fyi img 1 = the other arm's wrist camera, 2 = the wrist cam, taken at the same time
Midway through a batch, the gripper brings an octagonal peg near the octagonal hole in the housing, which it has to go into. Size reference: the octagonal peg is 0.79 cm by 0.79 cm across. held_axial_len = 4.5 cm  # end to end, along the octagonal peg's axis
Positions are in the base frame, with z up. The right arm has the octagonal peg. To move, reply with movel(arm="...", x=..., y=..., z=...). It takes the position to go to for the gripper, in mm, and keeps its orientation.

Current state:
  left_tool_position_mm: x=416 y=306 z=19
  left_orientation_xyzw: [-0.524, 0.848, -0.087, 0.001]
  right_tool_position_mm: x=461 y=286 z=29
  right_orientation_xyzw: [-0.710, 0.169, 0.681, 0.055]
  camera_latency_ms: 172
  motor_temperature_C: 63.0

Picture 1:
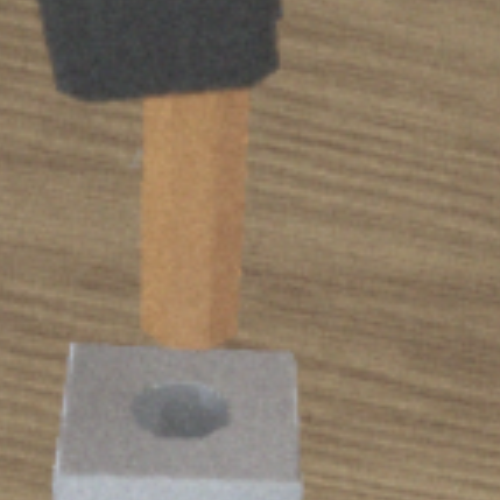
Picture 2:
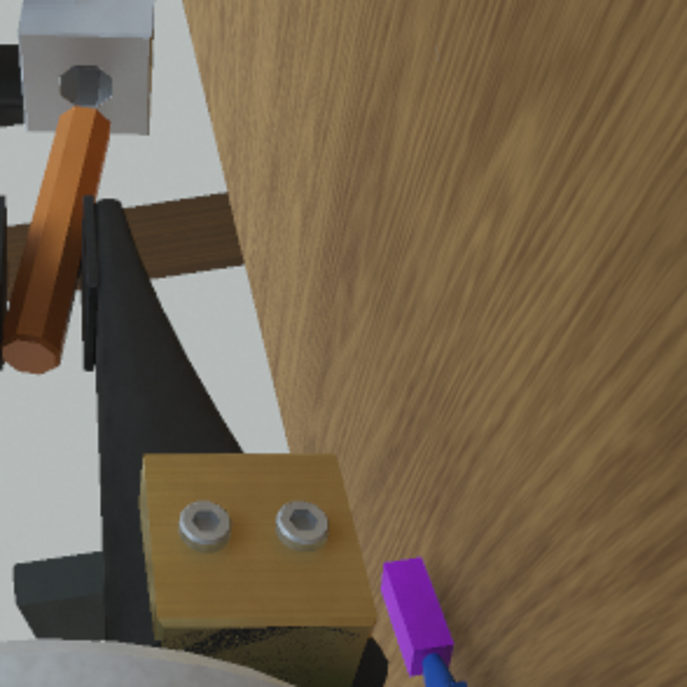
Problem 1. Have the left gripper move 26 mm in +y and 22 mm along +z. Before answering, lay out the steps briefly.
Now at x=416 y=306 z=19
Move by x=0 y=26 z=22
x: 416 + 0 = 416
y: 306 + 26 = 332
z: 19 + 22 = 41
Final answer: movel(arm="left", x=416, y=332, z=41)
